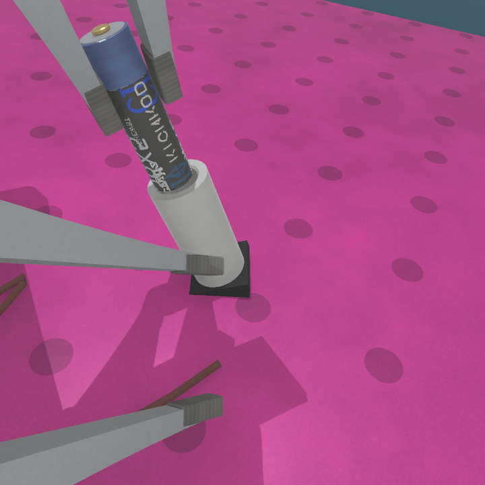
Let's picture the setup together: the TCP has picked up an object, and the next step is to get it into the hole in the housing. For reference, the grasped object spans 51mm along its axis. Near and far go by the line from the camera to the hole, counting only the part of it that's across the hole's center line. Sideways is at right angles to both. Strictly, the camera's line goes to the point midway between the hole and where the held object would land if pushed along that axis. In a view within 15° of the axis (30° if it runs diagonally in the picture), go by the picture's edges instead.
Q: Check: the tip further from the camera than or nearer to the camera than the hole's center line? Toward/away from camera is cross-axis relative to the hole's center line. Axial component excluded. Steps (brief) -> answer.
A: Tip at [173, 178], hole at [177, 178]
Gap along the axis ≈ 2.1 mm
Pushed straight in, it lands at [176, 183]
Its miss has a component of 3.7 px nearer to the camera
Scale that way ≈ 1.52 px/mm
Offset = 3.7 / 1.52 = 2.4 mm
Answer: Nearer
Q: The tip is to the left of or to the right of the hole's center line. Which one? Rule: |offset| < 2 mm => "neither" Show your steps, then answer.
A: Tip at [173, 178], hole at [177, 178]
Gap along the axis ≈ 2.1 mm
Pushed straight in, it lands at [176, 183]
Its miss has a component of 2.9 px to the left
Scale that way ≈ 2.82 px/mm
Offset = 2.9 / 2.82 = 1.0 mm
Answer: neither
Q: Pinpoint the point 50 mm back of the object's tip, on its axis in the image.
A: [102, 32]
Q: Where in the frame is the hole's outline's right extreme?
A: [196, 170]
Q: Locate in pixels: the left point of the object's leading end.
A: [155, 187]
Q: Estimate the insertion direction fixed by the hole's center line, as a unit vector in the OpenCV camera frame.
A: [0.27, 0.68, 0.69]
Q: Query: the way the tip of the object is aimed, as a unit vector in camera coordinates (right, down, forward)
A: [0.27, 0.68, 0.69]
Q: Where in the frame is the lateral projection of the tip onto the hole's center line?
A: [174, 174]
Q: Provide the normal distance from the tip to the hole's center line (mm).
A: 2.7 mm
